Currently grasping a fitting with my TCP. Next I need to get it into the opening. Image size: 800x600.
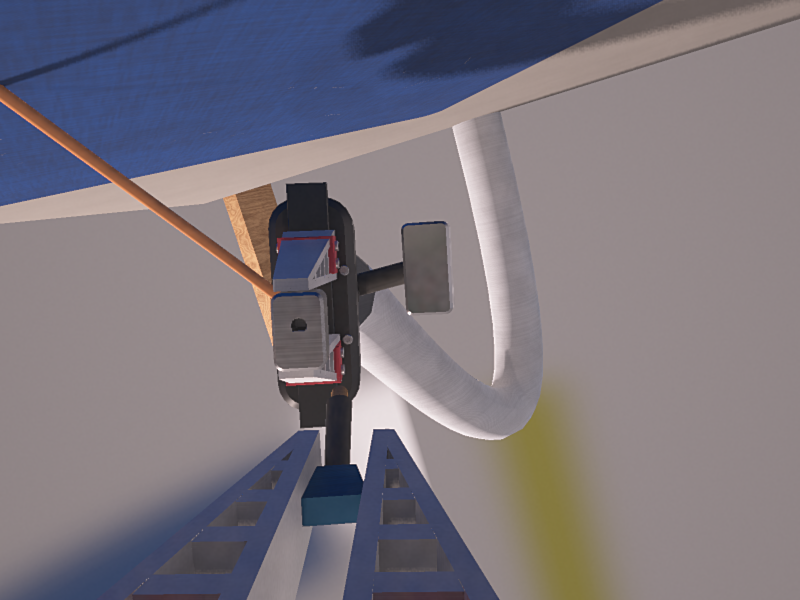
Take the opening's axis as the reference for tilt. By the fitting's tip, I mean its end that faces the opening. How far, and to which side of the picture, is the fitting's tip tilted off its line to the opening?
2° to the left

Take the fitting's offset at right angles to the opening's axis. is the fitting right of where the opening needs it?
yes

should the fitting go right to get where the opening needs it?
no

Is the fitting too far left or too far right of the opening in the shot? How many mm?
Right, 14.9 mm

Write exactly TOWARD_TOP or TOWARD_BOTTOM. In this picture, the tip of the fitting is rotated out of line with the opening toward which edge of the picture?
TOWARD_TOP

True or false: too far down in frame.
True
